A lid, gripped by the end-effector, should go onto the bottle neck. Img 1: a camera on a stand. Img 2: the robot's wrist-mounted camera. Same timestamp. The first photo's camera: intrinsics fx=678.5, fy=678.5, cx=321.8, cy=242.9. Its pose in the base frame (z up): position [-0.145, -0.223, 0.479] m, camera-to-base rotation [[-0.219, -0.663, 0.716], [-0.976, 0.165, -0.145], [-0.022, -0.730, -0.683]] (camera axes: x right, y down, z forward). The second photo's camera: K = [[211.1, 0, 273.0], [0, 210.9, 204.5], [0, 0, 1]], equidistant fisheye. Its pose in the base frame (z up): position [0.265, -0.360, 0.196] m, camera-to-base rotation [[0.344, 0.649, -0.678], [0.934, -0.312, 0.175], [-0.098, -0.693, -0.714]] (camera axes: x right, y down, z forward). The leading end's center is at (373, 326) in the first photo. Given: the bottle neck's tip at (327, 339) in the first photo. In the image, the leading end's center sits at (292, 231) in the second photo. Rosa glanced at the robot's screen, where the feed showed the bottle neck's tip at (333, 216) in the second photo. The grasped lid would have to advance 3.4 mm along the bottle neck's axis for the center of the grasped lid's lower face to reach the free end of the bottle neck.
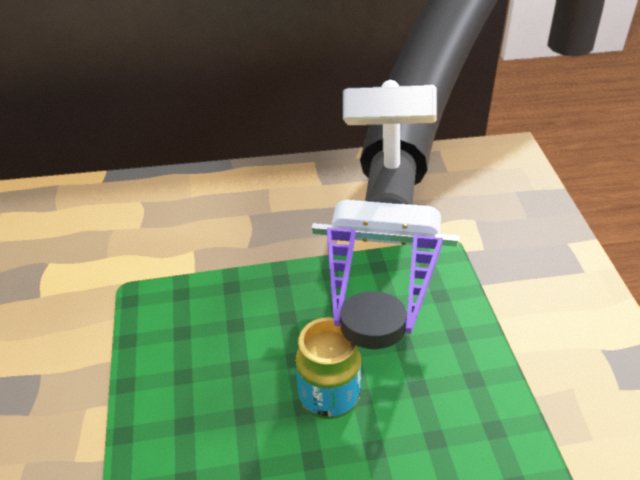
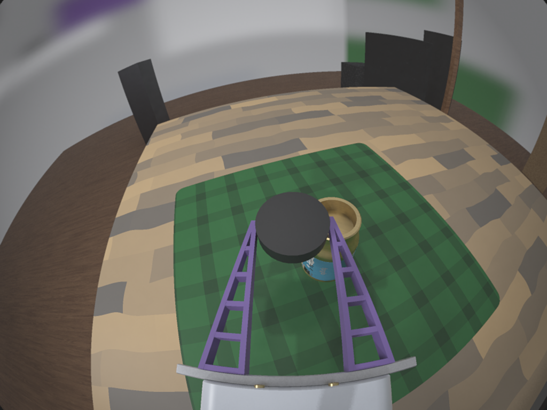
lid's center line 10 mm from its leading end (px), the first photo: (373, 316)
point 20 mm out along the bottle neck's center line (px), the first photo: (327, 322)
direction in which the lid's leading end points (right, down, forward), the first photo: [0.03, 0.81, 0.58]
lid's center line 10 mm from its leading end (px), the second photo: (292, 223)
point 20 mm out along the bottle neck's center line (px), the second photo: (336, 198)
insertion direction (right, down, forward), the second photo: [0.10, 0.69, 0.71]
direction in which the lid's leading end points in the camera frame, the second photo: [0.08, 0.60, 0.80]
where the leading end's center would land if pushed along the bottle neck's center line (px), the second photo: (292, 233)
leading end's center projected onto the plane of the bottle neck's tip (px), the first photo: (373, 329)
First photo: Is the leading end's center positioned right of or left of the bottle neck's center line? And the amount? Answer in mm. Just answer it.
34.7 mm right
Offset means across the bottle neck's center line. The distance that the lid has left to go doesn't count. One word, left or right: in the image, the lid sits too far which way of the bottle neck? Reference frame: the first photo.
right
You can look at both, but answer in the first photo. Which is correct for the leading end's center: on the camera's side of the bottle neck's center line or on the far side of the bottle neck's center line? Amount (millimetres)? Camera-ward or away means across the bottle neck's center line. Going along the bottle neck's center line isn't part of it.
10.7 mm to the far side
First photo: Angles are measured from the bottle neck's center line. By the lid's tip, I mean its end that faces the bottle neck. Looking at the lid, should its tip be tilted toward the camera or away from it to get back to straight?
away
